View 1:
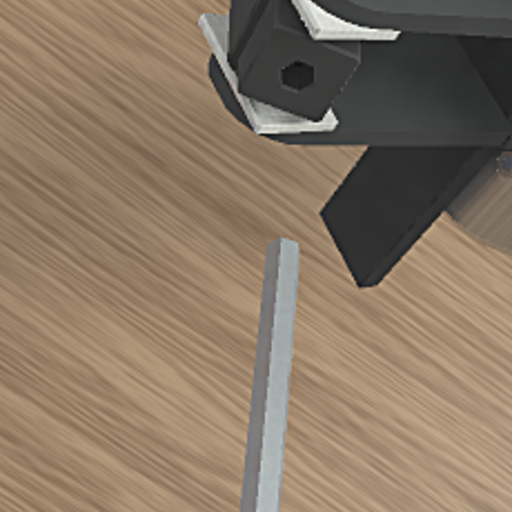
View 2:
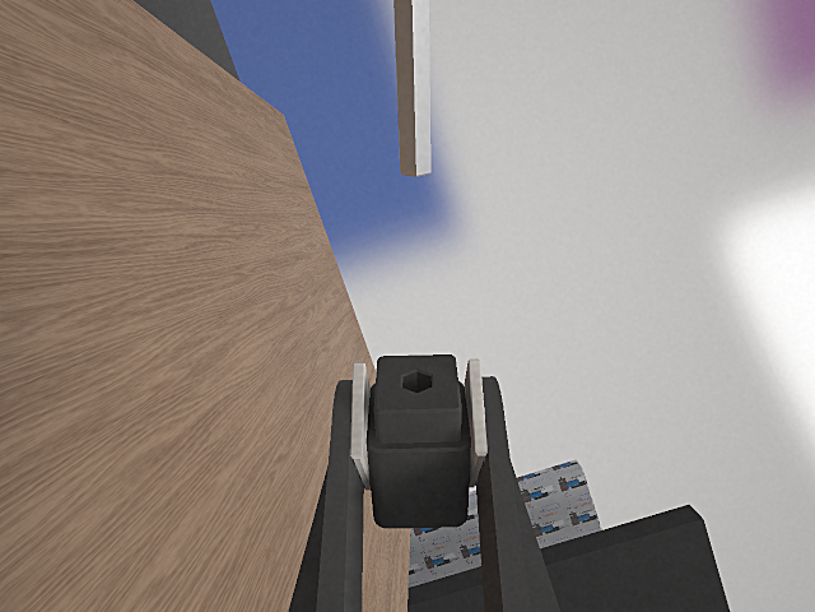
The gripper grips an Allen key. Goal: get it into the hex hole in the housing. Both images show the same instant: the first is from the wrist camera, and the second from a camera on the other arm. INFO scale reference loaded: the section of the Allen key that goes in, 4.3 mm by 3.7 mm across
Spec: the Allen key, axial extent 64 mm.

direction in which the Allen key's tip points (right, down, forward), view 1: [0.10, -0.85, 0.52]
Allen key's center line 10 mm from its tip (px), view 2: (413, 86)
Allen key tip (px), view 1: (283, 248)
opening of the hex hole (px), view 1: (297, 77)
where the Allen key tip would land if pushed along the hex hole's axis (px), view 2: (419, 371)
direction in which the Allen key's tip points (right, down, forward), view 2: [0.03, 0.88, 0.48]
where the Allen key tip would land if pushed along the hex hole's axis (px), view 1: (285, 69)
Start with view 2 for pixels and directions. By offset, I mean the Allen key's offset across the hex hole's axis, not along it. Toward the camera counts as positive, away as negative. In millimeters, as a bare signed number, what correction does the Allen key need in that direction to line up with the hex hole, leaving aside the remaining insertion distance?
2.1
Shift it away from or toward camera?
Toward
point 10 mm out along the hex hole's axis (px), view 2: (415, 325)
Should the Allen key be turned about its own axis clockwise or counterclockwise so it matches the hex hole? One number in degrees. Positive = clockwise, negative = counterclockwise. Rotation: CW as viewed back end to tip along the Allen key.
+2.6
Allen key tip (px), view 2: (415, 172)
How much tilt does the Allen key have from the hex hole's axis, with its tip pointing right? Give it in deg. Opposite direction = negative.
+0.1
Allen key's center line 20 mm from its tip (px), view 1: (271, 387)
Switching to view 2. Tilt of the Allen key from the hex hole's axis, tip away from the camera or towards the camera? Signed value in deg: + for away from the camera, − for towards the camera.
-3.8
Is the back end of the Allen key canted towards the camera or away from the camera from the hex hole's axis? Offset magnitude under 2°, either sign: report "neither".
away
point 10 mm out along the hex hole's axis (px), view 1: (297, 130)
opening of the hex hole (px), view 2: (417, 380)
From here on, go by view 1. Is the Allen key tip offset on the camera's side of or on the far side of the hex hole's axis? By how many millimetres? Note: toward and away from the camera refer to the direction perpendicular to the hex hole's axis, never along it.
1.4 mm to the camera's side
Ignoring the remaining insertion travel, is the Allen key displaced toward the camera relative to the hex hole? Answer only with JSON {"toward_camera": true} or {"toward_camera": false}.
{"toward_camera": true}
